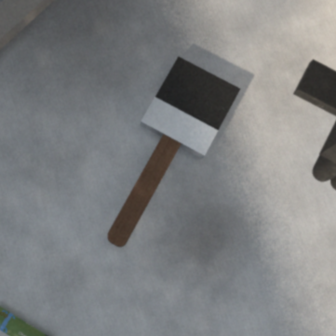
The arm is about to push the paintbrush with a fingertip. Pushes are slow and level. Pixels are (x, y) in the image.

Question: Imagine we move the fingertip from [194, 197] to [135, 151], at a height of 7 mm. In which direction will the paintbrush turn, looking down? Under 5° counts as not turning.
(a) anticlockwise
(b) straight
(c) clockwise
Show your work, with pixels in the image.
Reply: In the image, it goes mostly left.
The center of mass is at [174, 134].
The push's line passes below the center of mass.
Pushing left, below the center of mass, turns it clockwise.
Answer: c
